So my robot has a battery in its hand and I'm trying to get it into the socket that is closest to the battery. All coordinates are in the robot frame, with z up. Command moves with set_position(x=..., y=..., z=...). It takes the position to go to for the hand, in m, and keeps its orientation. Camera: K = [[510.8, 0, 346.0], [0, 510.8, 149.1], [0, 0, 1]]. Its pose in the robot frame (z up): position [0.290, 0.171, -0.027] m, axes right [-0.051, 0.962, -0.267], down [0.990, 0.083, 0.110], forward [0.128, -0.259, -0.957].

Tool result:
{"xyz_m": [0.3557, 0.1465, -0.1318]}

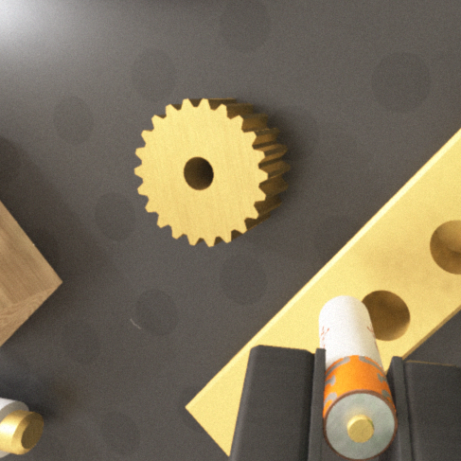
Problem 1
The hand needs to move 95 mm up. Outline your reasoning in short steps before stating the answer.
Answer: Now at [0.3557, 0.1465, -0.1318]
Move by [0.0000, 0.0000, 0.0950]
x: 0.3557 + 0.0000 = 0.3557
y: 0.1465 + 0.0000 = 0.1465
z: -0.1318 + 0.0950 = -0.0368
Final answer: set_position(x=0.3557, y=0.1465, z=-0.0368)
